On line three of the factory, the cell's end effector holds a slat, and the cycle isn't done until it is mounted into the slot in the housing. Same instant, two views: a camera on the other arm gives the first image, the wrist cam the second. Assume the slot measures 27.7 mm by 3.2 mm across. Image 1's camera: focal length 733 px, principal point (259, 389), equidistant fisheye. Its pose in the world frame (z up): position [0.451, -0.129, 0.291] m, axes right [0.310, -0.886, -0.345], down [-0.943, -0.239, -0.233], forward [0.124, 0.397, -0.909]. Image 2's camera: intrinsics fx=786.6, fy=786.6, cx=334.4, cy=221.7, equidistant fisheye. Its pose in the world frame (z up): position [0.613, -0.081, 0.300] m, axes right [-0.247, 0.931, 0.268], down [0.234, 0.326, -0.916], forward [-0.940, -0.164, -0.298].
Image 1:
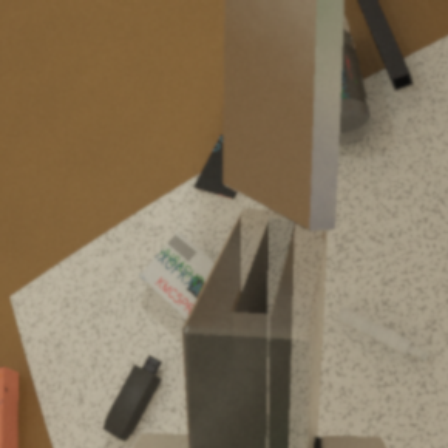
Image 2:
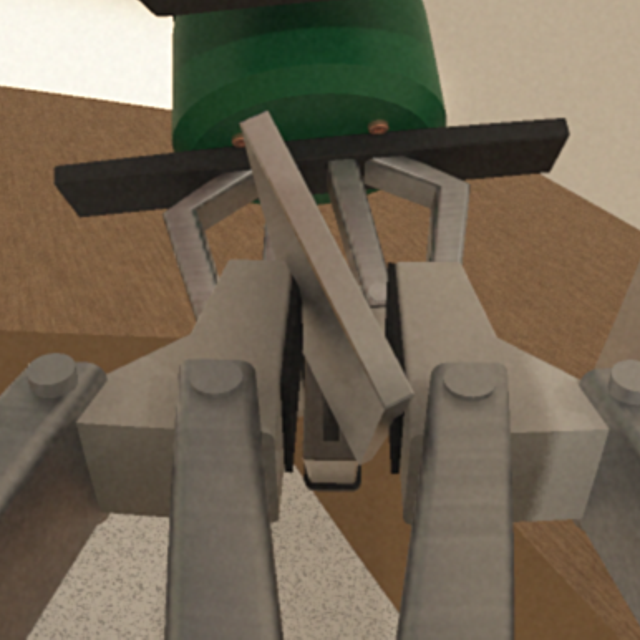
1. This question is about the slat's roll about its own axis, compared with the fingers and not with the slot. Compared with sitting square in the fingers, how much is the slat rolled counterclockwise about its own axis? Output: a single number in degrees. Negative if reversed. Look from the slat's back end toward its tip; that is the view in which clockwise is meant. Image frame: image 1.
+27
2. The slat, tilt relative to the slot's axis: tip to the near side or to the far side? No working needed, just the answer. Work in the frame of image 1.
Near side
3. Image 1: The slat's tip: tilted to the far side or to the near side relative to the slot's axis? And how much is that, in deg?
Near side, 5°
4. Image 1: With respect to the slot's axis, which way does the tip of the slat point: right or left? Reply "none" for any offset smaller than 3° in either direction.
none
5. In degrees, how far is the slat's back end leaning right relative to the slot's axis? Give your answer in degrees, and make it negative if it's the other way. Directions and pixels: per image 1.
+1
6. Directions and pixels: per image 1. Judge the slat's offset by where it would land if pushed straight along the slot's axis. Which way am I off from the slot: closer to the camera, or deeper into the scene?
Deeper into the scene.
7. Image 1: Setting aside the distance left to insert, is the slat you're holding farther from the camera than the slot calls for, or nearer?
Farther
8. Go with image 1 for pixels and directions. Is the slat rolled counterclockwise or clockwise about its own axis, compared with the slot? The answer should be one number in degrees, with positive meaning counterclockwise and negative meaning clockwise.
+27
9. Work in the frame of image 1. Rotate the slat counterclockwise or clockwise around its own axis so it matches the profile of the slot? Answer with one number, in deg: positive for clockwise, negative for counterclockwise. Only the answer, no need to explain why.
+27
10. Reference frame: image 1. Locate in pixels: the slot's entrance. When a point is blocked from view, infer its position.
(269, 257)
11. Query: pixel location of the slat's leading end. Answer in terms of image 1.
(271, 204)
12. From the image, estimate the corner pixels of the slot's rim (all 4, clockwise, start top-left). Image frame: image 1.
(268, 217), (294, 218), (269, 313), (233, 311)
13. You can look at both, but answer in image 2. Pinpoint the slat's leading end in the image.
(334, 400)
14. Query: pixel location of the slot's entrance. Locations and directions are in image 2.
(332, 373)
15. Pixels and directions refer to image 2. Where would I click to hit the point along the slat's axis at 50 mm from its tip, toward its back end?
(330, 351)
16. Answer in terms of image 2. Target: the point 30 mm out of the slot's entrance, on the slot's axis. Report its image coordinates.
(330, 327)
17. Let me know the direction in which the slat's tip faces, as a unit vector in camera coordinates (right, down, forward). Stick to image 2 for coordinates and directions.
[0.01, 0.35, 0.94]
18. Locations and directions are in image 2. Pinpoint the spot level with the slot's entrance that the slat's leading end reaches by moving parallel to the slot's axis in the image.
(334, 404)
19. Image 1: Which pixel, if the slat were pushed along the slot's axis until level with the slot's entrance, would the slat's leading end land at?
(270, 237)
